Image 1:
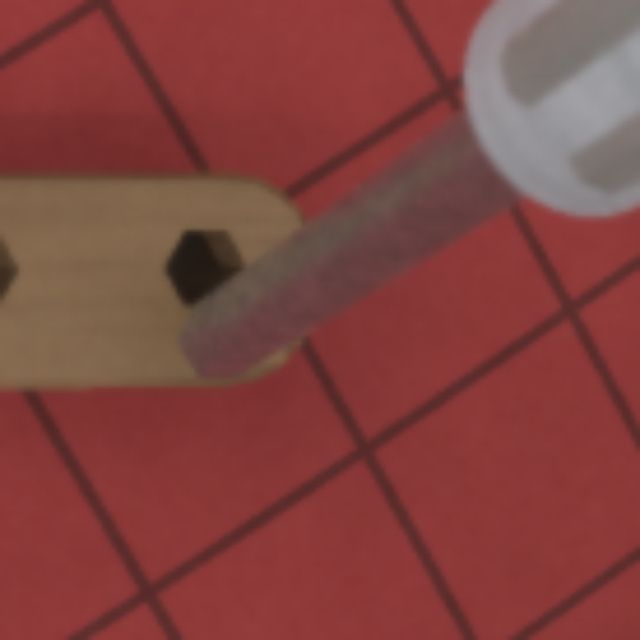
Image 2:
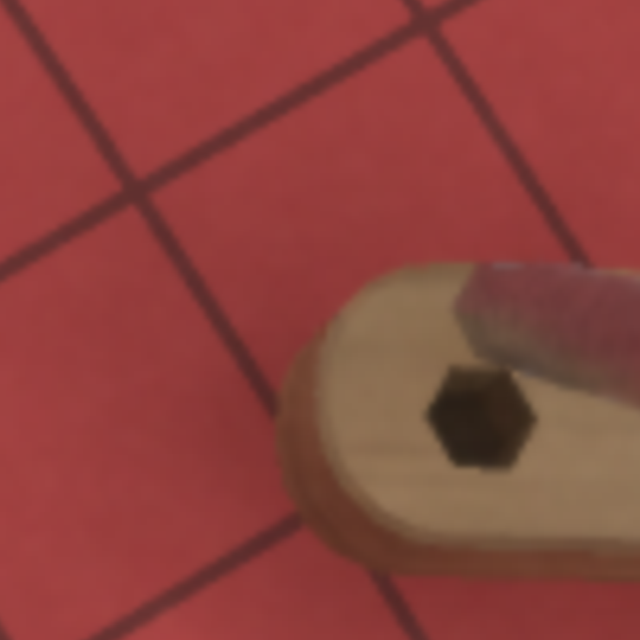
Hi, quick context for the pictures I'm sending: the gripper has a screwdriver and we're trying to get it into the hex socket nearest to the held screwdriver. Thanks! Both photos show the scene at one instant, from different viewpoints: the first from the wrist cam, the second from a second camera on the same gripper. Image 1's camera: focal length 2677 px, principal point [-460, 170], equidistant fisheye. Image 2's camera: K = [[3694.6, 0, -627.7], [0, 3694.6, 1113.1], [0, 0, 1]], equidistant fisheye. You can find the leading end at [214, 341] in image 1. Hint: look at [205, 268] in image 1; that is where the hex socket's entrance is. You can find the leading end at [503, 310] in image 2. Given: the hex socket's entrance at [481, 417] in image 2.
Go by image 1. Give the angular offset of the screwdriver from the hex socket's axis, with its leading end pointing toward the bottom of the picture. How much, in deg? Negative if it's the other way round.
15.4

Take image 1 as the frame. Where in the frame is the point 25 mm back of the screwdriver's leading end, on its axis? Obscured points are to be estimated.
[312, 276]

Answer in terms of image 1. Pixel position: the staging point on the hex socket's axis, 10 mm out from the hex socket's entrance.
[239, 272]

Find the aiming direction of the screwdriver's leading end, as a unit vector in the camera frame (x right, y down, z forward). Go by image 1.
[-0.07, 0.26, 0.96]

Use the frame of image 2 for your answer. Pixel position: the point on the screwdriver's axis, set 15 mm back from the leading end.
[559, 324]

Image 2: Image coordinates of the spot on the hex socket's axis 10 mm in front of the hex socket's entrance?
[522, 388]

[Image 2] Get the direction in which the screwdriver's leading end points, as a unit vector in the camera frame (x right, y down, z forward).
[0.07, -0.26, 0.96]

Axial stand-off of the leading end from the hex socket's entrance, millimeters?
4.5 mm

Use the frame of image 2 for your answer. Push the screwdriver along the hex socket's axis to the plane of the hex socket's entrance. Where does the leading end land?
[485, 325]

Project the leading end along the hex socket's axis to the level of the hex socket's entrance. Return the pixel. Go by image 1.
[199, 338]
